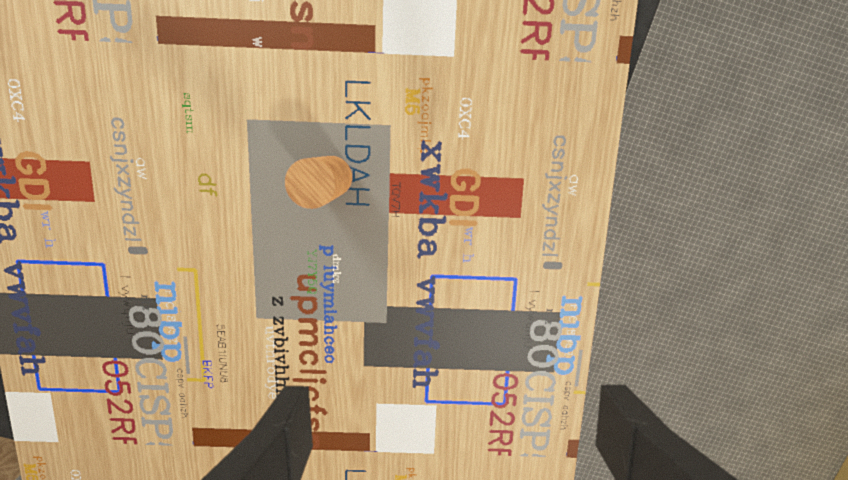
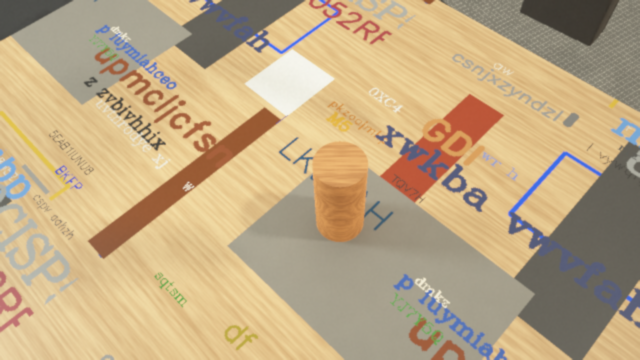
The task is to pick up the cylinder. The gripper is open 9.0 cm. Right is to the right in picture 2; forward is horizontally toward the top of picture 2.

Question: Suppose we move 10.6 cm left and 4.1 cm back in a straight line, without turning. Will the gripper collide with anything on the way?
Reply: No.
